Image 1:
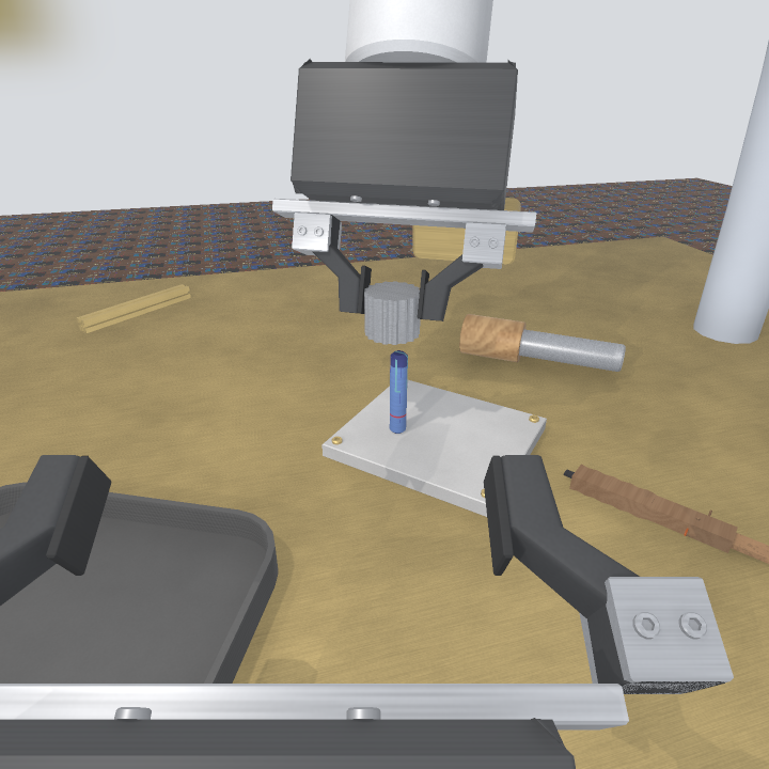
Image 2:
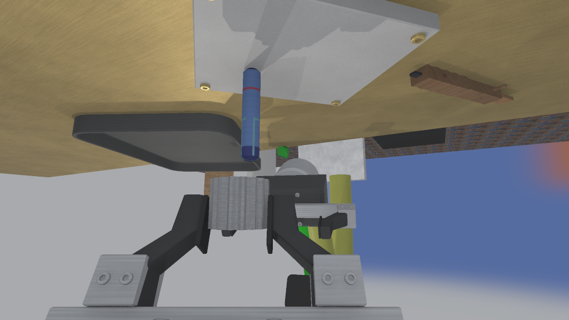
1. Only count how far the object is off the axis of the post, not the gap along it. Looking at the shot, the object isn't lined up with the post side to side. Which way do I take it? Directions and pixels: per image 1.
Right
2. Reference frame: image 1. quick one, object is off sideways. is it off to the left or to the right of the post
to the left
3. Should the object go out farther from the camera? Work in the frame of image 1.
No
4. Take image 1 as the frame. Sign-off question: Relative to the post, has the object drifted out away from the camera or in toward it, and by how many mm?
Out away from the camera, 2.6 mm
